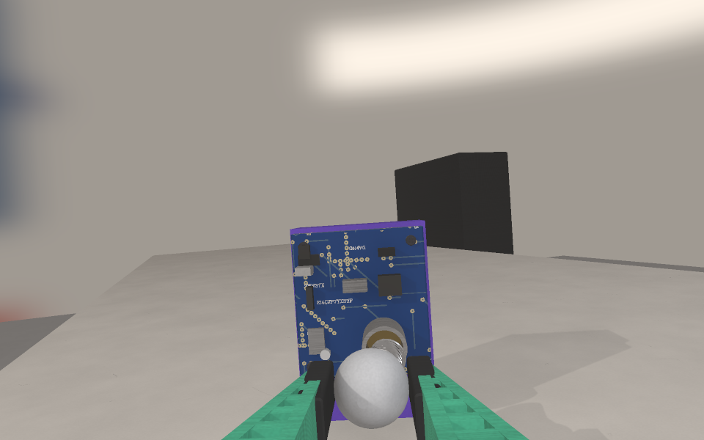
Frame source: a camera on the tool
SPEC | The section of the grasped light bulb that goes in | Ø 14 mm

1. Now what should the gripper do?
Swing the grasped light bulb's rear end 11.8 deg right, pivoting on its leading end. Shift the grasped light bulb 1.0 mm left. Then guide it straight in.
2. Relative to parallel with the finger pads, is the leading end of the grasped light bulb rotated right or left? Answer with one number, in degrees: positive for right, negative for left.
+11.8
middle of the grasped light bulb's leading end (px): (387, 356)
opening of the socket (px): (384, 349)
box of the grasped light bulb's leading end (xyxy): [370, 338, 406, 374]
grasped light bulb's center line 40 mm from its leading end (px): (362, 402)
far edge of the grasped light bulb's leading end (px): (389, 374)
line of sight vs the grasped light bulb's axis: 21.0 deg
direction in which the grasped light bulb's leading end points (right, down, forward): [0.25, -0.03, 0.97]
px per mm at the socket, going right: 2.6
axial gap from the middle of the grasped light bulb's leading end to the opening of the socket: 9.8 mm
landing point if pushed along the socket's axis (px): (387, 348)
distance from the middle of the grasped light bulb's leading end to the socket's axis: 1.0 mm
